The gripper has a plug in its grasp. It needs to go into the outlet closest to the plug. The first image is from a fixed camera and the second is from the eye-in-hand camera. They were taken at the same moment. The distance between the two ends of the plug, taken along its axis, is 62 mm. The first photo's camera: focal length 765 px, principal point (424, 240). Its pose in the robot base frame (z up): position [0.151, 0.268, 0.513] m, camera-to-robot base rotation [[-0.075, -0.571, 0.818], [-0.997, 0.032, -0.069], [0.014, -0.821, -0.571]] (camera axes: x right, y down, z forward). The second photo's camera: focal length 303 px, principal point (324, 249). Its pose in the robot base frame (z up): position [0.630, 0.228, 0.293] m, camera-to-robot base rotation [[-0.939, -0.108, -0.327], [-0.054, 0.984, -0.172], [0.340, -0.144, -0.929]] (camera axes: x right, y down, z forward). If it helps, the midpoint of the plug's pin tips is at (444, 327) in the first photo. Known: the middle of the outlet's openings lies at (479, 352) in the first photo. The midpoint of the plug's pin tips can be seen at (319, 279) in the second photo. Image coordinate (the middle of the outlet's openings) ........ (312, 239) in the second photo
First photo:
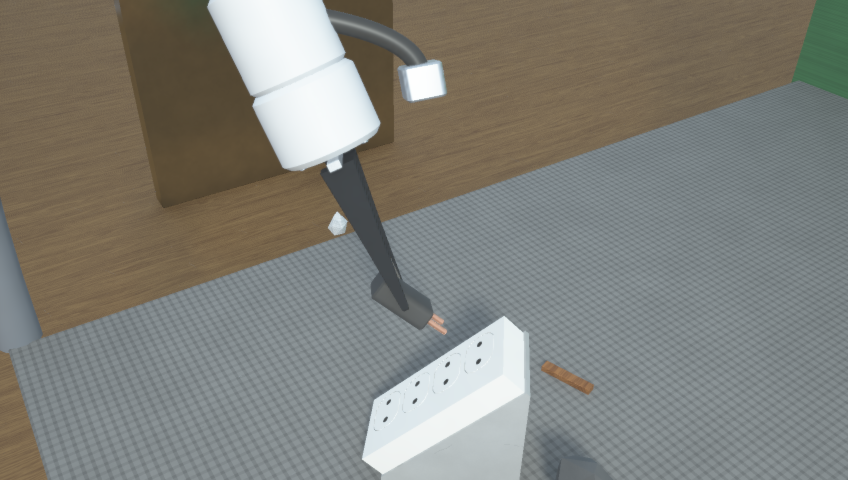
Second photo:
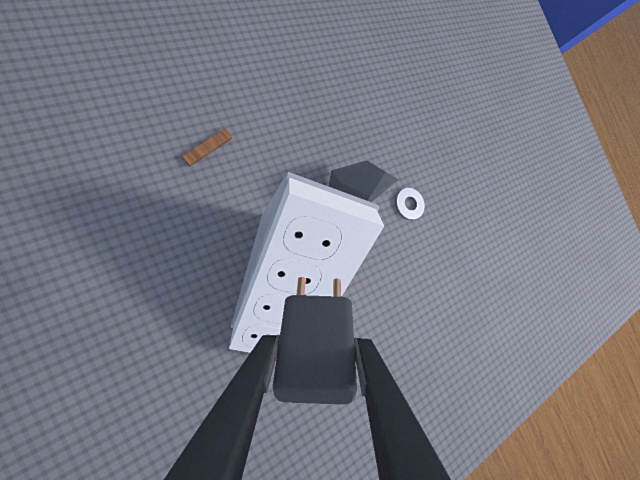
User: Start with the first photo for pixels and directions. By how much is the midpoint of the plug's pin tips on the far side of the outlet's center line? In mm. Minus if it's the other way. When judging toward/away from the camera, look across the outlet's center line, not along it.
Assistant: -1

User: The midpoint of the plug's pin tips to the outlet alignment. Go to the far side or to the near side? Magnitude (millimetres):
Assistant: Far side, 1 mm

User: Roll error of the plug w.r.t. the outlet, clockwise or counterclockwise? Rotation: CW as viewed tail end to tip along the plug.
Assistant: Counterclockwise

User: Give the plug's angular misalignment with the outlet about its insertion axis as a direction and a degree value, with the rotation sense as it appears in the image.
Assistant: anticlockwise 21 deg

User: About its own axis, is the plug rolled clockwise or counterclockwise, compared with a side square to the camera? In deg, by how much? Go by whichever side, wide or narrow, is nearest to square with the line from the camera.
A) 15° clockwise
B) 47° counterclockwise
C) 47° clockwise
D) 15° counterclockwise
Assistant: A

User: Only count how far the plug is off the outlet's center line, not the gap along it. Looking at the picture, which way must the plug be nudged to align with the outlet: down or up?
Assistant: Up

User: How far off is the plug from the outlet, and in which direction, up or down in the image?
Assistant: 3 mm down

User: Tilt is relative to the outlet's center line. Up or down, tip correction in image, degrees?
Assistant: Down 6°

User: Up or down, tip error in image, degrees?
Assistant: Up 6°

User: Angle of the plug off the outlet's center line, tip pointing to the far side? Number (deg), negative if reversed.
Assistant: -7

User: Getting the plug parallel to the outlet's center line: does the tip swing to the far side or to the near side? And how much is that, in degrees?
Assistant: Far side, 7°
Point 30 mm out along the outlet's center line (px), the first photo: (452, 329)
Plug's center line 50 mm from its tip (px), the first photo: (389, 290)
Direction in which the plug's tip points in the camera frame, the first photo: [0.80, 0.56, 0.23]
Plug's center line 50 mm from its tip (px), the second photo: (315, 368)
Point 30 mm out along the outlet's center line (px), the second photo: (315, 268)
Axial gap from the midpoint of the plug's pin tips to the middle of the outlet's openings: 37 mm
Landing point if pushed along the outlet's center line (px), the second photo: (315, 242)
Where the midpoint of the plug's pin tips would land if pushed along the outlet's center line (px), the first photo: (477, 355)

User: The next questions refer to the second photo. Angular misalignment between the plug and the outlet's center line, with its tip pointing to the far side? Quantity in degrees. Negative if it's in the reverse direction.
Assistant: -7

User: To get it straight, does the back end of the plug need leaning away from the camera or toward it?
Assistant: Toward the camera
